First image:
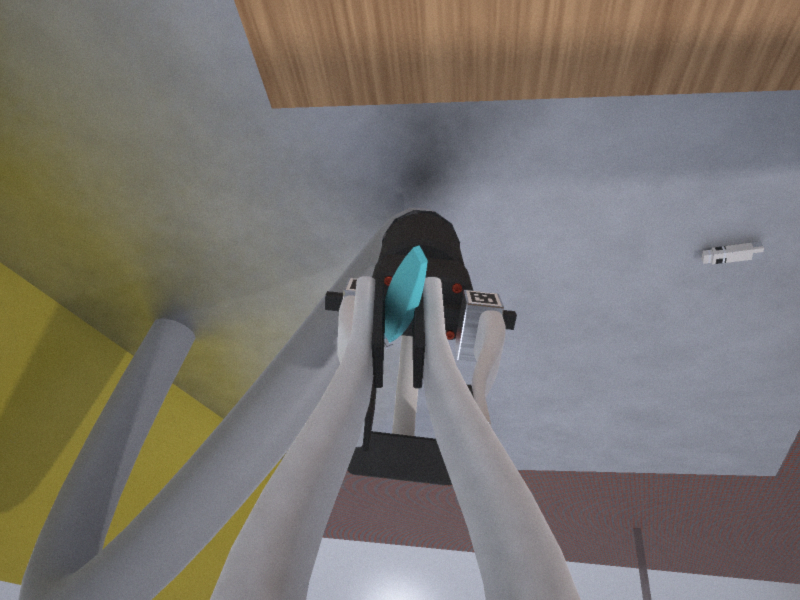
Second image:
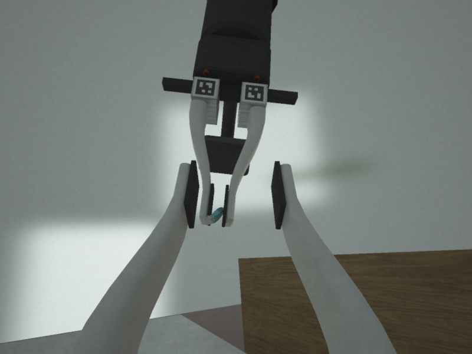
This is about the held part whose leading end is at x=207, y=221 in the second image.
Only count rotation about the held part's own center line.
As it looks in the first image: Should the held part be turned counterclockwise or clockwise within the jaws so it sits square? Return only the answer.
Clockwise

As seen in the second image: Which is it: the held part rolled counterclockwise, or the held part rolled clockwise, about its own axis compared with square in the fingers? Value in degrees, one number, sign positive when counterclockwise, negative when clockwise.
-26

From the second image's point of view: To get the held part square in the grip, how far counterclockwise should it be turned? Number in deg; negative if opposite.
26

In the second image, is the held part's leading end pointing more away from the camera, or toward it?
Toward
